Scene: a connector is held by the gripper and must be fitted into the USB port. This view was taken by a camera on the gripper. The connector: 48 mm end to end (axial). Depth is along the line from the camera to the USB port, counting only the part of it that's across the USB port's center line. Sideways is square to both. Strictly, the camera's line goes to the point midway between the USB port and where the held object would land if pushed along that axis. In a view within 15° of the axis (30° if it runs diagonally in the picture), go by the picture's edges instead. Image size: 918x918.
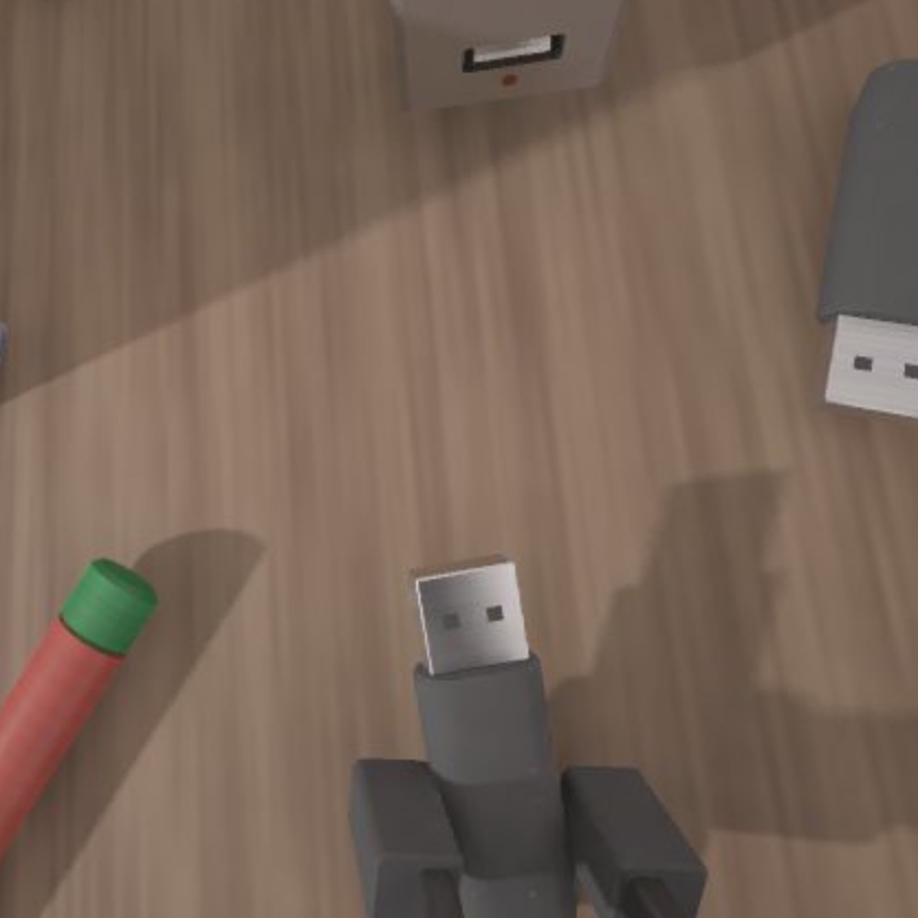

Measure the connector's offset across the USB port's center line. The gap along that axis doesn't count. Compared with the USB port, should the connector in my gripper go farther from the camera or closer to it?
It should go closer to the camera.
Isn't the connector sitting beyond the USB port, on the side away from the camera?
Yes
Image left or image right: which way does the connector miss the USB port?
Image left
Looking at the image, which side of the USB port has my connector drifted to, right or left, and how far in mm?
Left, 10 mm
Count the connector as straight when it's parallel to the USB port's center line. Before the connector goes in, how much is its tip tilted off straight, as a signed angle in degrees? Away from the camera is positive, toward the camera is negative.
-19°
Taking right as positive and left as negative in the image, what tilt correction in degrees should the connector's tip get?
5°
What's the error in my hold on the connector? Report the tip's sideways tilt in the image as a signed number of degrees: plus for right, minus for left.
-5°
